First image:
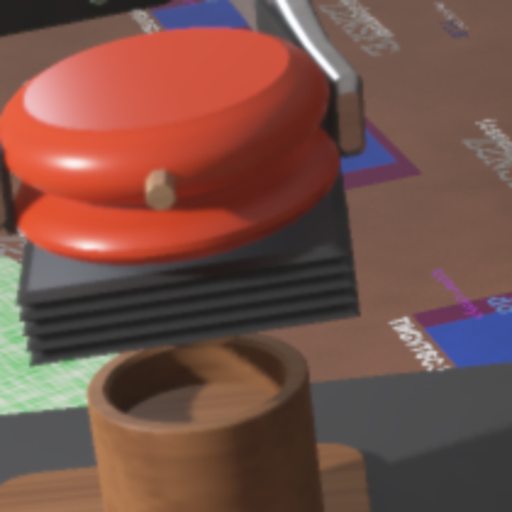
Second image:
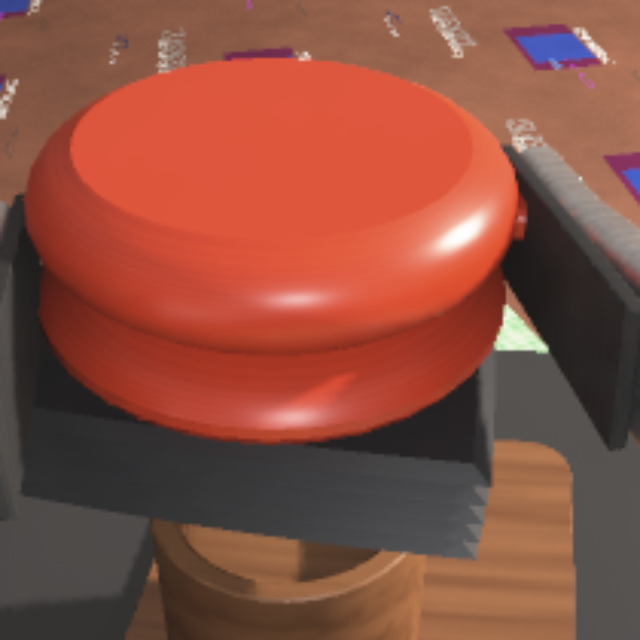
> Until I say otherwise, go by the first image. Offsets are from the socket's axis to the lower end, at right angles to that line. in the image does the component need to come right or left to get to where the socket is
left
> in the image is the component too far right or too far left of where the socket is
too far right
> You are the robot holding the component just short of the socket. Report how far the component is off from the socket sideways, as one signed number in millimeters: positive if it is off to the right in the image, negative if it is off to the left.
+2.5 mm
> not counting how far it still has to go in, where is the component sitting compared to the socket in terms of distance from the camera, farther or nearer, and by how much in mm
farther, 1.2 mm
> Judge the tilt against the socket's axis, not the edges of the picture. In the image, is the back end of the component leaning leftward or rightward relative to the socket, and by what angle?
Leftward, 3°
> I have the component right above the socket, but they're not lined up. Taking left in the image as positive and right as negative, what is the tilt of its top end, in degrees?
3°
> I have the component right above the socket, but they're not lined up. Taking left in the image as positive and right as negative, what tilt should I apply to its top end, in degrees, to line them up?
-3°
